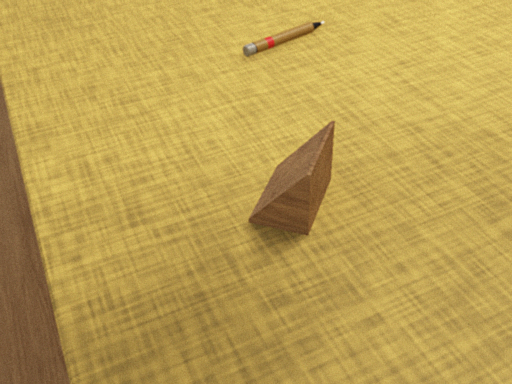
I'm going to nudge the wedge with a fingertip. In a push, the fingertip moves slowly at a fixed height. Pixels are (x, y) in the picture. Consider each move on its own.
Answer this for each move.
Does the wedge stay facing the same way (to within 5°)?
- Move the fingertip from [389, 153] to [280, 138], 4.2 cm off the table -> No
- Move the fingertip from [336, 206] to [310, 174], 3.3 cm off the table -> No
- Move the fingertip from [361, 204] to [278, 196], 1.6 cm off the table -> No
